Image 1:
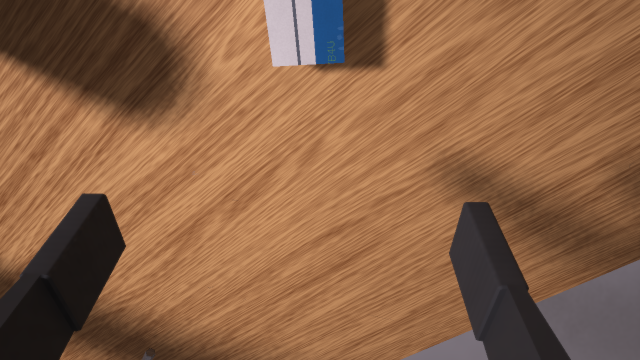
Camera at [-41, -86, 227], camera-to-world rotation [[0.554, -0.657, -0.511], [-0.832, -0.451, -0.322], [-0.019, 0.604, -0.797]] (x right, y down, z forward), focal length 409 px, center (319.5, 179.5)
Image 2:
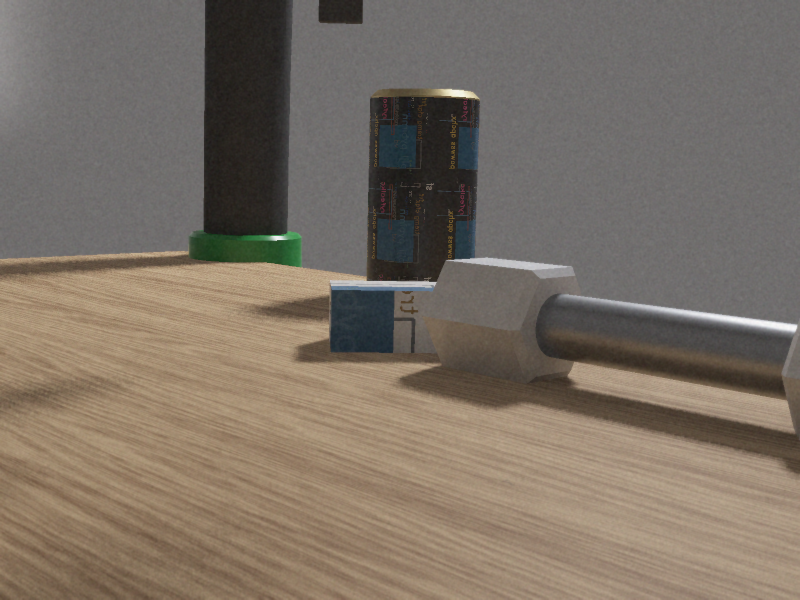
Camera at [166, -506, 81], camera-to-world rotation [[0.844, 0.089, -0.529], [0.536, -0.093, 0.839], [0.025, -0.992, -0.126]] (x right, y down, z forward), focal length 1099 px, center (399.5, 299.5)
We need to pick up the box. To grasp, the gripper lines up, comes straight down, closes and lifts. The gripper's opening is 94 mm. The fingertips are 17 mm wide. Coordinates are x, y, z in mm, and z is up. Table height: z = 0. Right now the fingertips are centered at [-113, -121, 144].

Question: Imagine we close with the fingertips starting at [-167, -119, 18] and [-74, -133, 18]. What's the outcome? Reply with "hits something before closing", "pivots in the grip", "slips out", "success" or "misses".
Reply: slips out
